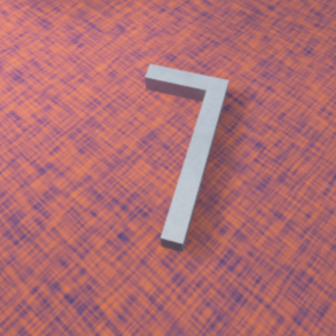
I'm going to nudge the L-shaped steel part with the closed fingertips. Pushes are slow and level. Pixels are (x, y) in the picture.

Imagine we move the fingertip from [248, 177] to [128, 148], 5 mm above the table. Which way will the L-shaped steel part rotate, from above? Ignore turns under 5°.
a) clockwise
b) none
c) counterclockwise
a
